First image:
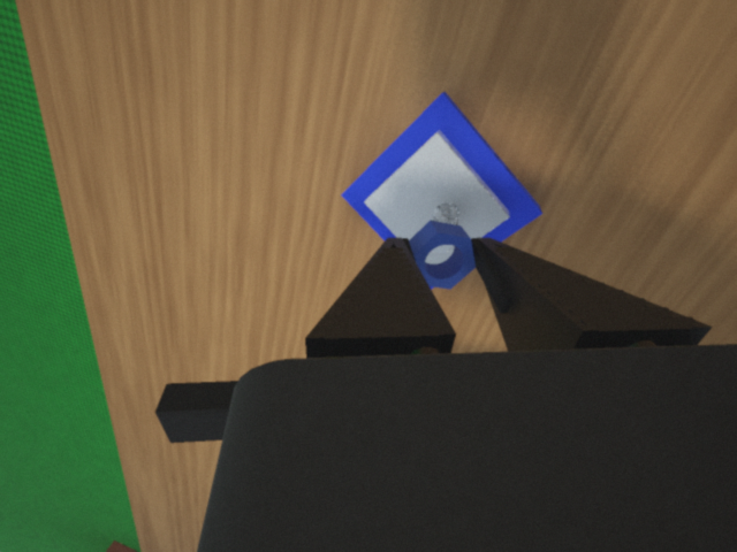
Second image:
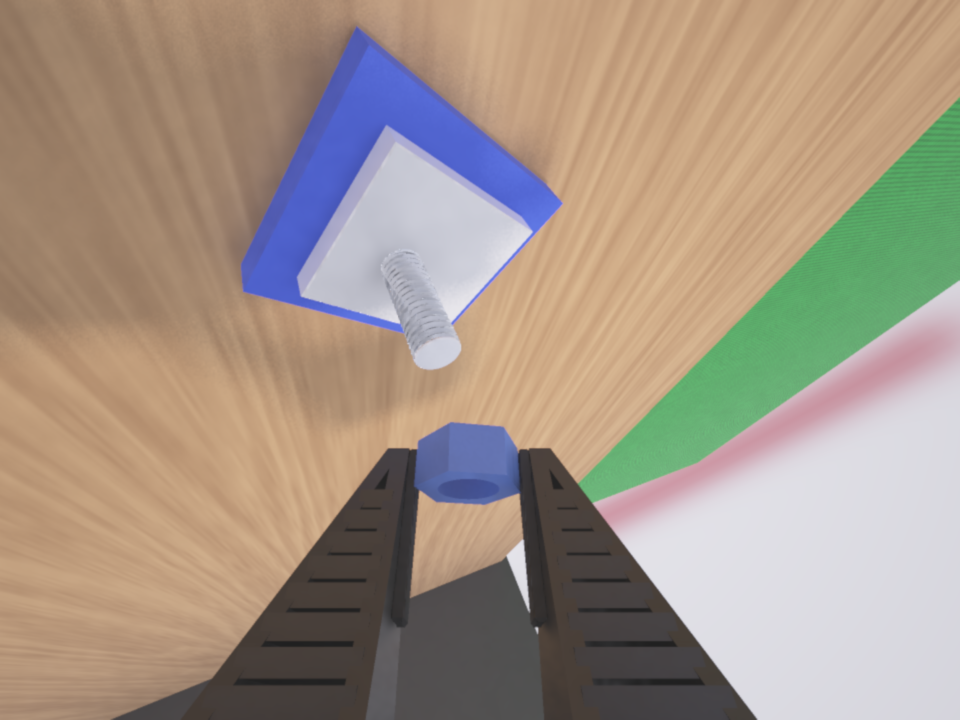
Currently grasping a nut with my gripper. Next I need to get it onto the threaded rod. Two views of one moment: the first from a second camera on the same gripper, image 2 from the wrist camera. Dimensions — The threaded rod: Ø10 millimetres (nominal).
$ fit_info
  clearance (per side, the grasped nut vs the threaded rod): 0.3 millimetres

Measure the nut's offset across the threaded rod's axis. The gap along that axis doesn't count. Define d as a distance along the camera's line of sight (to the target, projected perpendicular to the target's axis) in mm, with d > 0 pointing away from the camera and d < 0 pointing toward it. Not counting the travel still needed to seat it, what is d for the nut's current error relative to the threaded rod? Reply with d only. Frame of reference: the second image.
5

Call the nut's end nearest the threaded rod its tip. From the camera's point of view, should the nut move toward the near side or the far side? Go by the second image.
Toward the near side.

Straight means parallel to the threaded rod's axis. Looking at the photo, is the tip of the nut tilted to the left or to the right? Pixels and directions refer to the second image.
To the right.

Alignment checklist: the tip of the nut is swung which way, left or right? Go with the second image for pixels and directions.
right

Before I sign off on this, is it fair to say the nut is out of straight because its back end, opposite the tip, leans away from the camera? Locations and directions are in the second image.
No

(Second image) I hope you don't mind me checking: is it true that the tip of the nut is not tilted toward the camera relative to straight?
Yes
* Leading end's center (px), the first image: (436, 248)
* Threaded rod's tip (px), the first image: (439, 240)
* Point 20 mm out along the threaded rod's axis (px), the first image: (431, 267)
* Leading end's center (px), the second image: (468, 443)
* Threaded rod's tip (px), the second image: (438, 355)
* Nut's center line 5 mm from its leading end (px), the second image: (468, 469)
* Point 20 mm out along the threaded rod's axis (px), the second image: (476, 444)
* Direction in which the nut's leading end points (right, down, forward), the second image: [0.00, -0.80, 0.60]
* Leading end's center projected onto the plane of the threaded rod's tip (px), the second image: (438, 369)
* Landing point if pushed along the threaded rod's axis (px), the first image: (442, 226)
